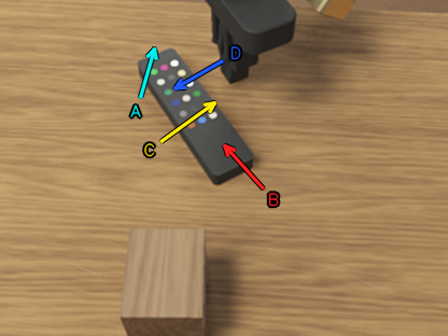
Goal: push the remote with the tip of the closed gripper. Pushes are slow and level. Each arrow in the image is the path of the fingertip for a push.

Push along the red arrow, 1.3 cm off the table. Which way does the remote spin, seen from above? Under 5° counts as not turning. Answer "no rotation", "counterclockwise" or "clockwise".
no rotation
